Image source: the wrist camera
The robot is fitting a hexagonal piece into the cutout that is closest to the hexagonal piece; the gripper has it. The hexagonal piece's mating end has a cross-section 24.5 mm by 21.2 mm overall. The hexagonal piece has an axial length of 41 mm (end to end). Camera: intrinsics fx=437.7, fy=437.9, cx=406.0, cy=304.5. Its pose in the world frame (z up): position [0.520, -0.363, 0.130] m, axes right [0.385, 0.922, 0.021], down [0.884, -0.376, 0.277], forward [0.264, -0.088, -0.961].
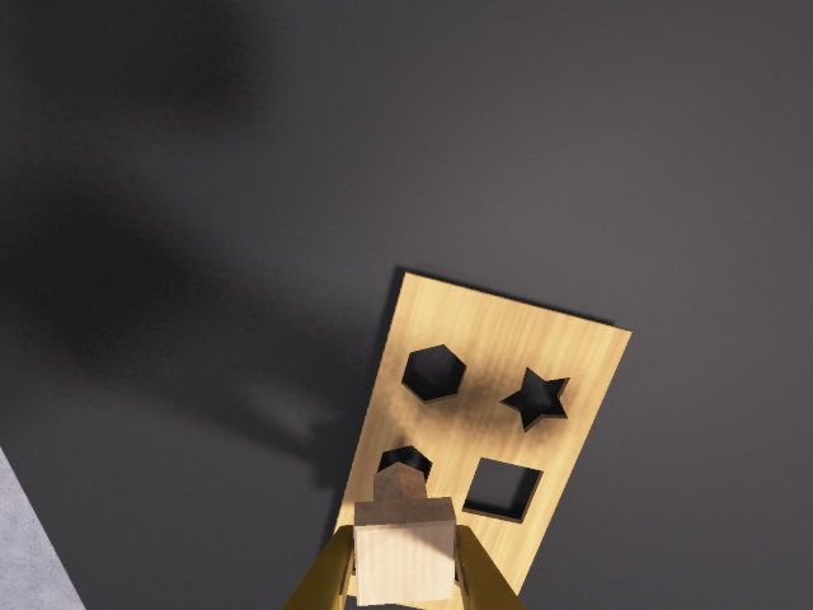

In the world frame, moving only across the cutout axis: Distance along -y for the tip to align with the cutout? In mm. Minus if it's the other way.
-3.5
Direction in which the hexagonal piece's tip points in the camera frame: [-0.08, -0.29, 0.95]
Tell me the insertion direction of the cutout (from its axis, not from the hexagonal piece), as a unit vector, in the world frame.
[0.00, 0.00, -1.00]
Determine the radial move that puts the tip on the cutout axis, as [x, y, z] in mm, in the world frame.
[-1.5, 3.5, 0.0]
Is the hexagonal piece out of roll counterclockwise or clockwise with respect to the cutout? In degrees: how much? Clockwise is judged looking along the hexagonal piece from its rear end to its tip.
15° counterclockwise
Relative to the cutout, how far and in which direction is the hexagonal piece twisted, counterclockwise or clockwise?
It's twisted 15° counterclockwise.
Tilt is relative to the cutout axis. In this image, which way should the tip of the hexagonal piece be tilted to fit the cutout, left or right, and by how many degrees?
Right, 3 degrees
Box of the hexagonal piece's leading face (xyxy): [376, 463, 420, 503]
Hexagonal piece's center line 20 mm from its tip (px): (401, 519)
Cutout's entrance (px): (404, 470)
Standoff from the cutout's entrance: 5.6 mm
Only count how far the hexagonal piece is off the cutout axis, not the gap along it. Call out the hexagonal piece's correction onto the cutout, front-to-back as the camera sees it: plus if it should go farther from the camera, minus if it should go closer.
-2.7 mm
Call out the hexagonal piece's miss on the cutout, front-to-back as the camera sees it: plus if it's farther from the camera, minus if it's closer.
+2.7 mm
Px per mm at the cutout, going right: 2.3
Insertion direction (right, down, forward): [-0.02, -0.28, 0.96]
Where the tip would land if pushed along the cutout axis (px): (398, 475)
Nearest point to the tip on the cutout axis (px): (404, 478)
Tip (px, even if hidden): (398, 484)
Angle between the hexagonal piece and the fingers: 18°
